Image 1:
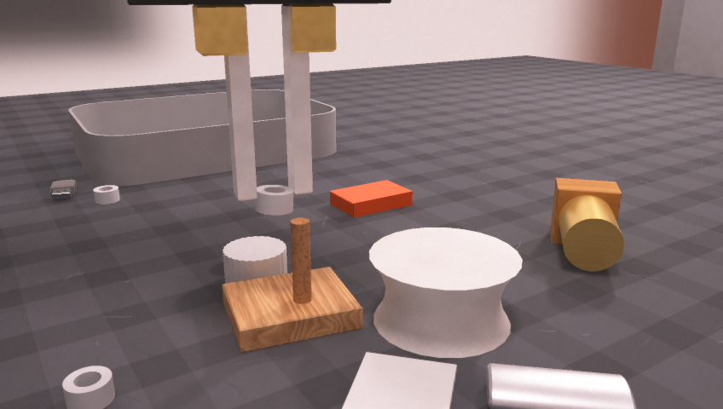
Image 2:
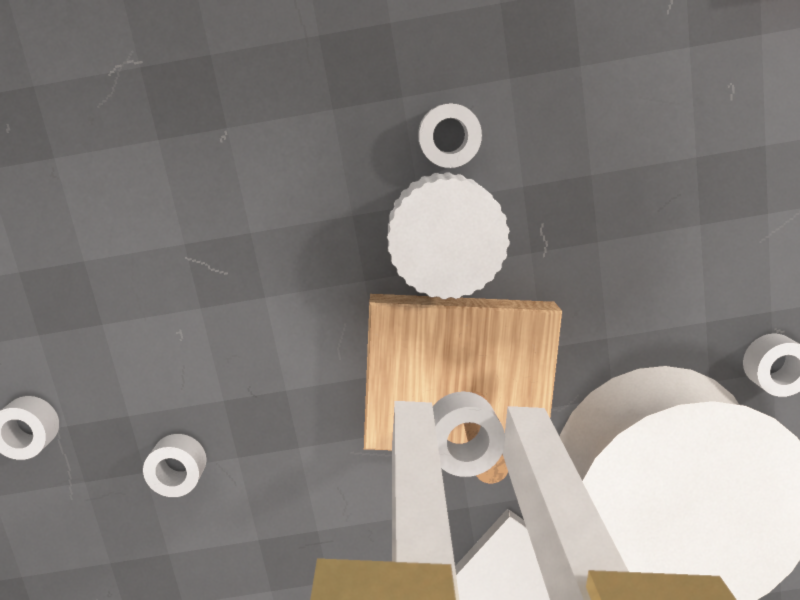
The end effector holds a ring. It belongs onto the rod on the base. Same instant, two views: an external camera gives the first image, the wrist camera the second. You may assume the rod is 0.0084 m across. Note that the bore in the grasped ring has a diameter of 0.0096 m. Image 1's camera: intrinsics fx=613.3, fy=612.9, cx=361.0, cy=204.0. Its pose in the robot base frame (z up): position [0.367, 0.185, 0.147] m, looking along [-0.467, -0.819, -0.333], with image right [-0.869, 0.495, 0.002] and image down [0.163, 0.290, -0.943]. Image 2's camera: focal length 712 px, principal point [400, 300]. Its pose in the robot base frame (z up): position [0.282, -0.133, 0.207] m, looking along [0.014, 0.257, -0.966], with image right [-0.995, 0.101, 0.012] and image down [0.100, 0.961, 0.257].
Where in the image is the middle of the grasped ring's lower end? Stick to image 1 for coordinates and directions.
[274, 209]
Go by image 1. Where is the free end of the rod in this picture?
[299, 221]
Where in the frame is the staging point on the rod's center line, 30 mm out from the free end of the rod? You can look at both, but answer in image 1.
[297, 154]
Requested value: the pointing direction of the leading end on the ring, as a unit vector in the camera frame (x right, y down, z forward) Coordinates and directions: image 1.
[-0.07, 0.95, 0.29]
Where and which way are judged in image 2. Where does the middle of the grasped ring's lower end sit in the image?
[460, 424]
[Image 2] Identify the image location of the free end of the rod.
[491, 467]
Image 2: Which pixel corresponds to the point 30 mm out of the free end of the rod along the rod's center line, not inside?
[511, 539]
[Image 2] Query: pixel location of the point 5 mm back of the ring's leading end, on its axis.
[464, 433]
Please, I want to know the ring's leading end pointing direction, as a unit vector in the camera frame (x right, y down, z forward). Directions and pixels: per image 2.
[-0.10, -0.24, 0.96]
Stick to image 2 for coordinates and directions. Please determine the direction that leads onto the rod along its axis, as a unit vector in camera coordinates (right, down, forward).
[-0.01, -0.26, 0.97]
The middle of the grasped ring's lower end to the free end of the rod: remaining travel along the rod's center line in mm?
2 mm
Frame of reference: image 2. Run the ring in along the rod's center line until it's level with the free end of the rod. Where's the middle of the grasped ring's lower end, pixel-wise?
[459, 420]
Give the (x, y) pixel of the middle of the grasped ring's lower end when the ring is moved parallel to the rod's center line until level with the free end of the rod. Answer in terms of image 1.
[274, 214]
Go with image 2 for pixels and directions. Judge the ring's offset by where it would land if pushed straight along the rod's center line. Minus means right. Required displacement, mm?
-5 mm
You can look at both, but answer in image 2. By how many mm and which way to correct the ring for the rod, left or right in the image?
5 mm right
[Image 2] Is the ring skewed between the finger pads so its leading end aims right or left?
left
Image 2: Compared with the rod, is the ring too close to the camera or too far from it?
Too close
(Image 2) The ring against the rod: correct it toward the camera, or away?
away
